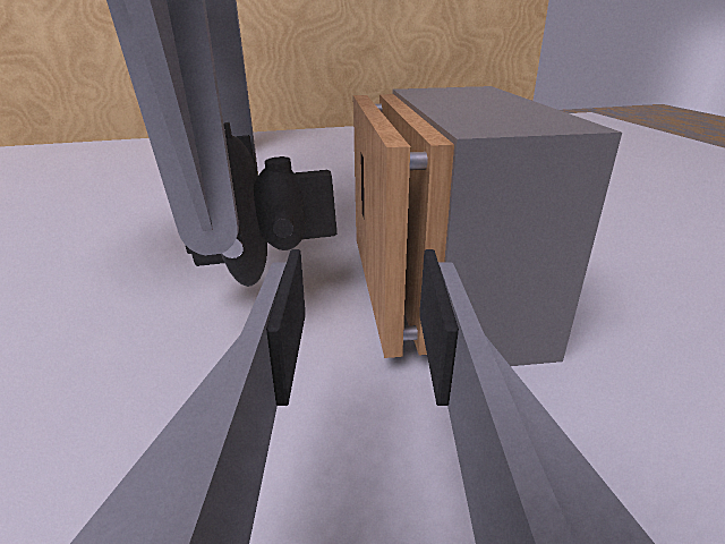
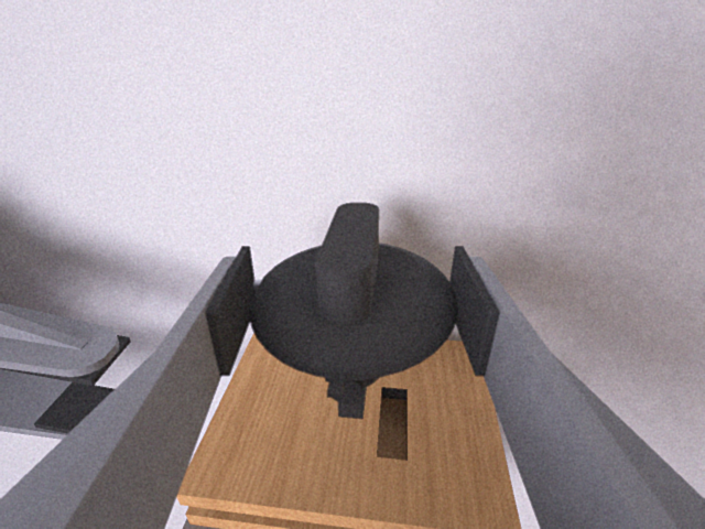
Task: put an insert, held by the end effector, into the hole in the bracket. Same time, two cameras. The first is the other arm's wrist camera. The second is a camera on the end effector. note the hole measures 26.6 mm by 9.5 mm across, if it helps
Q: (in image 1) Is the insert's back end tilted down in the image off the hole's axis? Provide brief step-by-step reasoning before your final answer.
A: Tip at [334, 203]
30 mm back along its center line: [255, 211]
If it were straight, that would be at [255, 207]
The difference has a component of 3.8 px down in the image
At about 2.66 px/mm, that's 3.8 / 2.66 = 1.4 mm
Its back end leans asin(1.4 / 30) = 3° that way, so its tip points up in the image
So: Yes
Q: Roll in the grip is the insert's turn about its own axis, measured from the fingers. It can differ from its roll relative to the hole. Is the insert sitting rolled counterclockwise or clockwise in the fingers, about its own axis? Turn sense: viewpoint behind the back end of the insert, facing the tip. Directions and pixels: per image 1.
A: Clockwise
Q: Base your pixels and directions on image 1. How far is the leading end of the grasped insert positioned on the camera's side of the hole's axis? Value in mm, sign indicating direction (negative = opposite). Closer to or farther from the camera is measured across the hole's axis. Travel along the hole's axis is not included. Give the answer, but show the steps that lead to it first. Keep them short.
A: Image 1: tip at [334, 203], hole at [362, 186]
Image 2: tip at [355, 387], hole at [393, 420]
Let g be the gap along the axis, d the offset away from image 1's camera, and s the offset downward in image 1
s ≈ 5.9 mm
In image 1 it looks 11.4 mm out along the axis: 0.99 g + 0.1 d = 11.4
In image 2 it looks -12.9 mm across the axis (right is positive): 0.93 d - 0.37 s = -12.9
Solving: g = 12.7 mm, d = -11.5 mm
So: 11.5
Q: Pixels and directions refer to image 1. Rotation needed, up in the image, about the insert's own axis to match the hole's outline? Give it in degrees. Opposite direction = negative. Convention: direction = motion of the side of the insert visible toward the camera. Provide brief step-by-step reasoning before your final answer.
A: Across its tip, its midline runs from [331, 173] to [336, 230]
Matched to the hole, that would run from [331, 173] to [336, 230]
So it's rolled about 0°
So: 0
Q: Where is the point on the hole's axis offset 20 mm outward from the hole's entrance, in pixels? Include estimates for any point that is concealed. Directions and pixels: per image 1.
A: [313, 189]
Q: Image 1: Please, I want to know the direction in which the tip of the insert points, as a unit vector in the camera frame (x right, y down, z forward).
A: [0.99, -0.11, 0.09]
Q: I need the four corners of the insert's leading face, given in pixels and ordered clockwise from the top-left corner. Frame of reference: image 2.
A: [349, 360], [369, 362], [363, 419], [339, 417]
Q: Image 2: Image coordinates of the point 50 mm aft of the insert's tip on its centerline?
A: [352, 251]
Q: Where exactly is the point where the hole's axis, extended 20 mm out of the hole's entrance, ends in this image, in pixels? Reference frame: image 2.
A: [396, 379]
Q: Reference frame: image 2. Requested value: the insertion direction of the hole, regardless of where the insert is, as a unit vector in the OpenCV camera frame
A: [0.01, 0.84, 0.54]
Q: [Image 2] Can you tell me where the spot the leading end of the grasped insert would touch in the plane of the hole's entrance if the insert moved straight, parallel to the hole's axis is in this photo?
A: [355, 412]
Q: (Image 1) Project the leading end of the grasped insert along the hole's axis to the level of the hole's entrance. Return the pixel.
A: [366, 201]
